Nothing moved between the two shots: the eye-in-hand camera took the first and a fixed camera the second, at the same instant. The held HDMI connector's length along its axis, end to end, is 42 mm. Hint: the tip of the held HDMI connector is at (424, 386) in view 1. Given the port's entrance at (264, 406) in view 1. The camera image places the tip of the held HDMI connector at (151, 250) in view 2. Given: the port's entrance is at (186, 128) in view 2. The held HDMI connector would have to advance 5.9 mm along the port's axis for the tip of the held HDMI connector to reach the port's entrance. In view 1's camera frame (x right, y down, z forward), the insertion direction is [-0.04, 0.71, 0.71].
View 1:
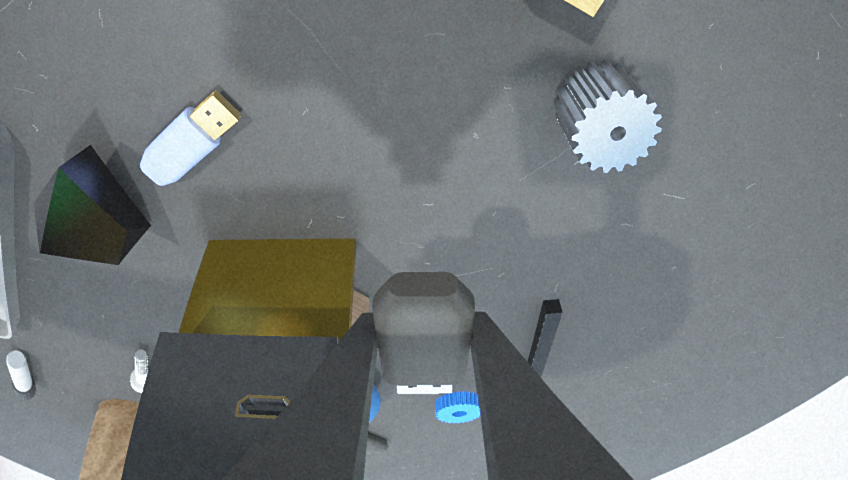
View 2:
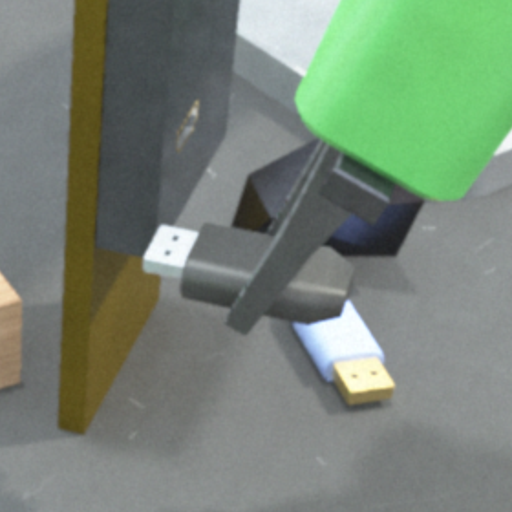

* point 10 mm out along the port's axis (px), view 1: (255, 390)
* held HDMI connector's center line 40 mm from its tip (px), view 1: (423, 291)
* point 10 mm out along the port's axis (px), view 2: (229, 137)
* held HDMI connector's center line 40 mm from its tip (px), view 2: (337, 290)
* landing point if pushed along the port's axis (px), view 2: (124, 244)
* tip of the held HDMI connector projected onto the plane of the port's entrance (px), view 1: (423, 396)

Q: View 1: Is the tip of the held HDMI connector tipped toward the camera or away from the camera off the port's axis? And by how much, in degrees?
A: toward, 1 deg

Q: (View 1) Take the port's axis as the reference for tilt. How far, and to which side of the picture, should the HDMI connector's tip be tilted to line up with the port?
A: 2° to the left

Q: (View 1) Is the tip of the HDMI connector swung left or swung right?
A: It's swung right.

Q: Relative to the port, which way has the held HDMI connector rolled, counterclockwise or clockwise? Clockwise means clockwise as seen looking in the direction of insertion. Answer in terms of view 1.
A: clockwise

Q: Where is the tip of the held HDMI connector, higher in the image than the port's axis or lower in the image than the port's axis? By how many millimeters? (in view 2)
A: lower, 27.3 mm
